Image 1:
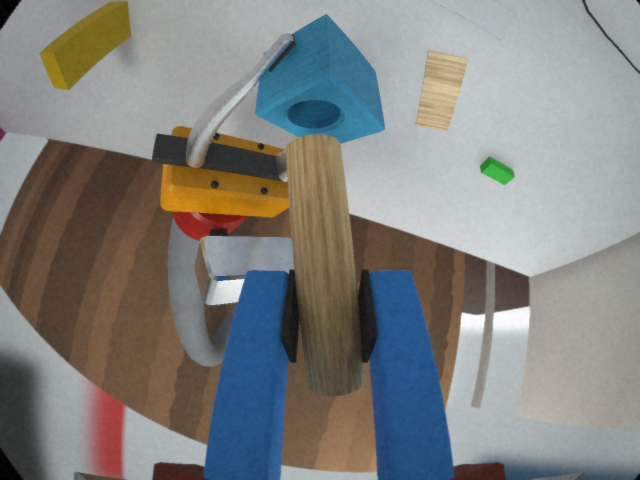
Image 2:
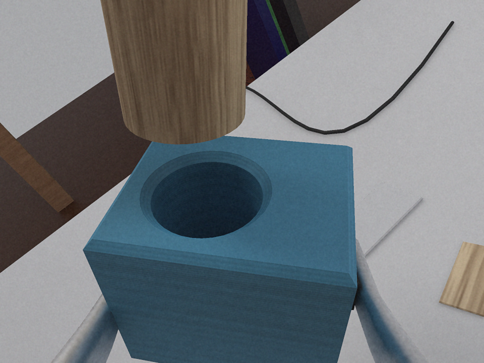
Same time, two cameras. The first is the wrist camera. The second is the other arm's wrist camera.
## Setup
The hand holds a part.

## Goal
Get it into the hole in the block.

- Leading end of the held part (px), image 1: (313, 148)
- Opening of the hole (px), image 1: (313, 118)
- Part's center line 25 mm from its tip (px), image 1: (320, 220)
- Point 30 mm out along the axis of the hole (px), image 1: (315, 194)
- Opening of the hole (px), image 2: (206, 189)
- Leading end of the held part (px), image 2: (185, 112)
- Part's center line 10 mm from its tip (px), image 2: (179, 47)
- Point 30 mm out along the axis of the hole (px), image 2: (184, 8)
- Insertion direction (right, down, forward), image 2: [0.03, 0.76, 0.65]
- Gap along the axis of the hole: 14.2 mm
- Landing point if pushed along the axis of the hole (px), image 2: (195, 182)
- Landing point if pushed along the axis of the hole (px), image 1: (313, 114)

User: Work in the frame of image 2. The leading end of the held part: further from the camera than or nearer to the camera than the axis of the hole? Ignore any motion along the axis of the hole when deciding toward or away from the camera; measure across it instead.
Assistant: Further

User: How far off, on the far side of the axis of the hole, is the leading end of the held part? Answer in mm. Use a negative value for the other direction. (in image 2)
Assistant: 2.2

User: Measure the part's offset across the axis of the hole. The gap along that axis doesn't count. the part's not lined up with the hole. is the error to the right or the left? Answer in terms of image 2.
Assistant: to the left

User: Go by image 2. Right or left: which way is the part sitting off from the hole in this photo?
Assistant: left

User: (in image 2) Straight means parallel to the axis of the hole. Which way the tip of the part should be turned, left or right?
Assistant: It should be turned to the right.

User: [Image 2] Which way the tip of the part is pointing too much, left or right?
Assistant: It points too much to the left.

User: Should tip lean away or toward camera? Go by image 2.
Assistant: away

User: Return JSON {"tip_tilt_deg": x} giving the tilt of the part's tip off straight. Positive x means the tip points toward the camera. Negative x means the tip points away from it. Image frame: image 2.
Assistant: {"tip_tilt_deg": 2}
